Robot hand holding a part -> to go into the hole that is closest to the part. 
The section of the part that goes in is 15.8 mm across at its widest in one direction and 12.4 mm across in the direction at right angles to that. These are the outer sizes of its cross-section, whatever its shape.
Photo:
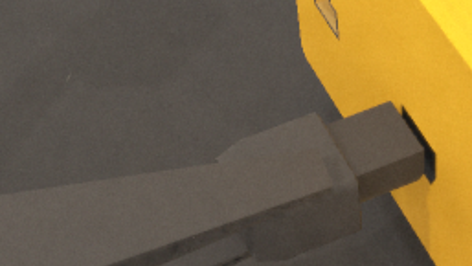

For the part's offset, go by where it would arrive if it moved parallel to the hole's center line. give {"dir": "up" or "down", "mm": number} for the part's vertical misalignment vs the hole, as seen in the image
{"dir": "up", "mm": 1.7}
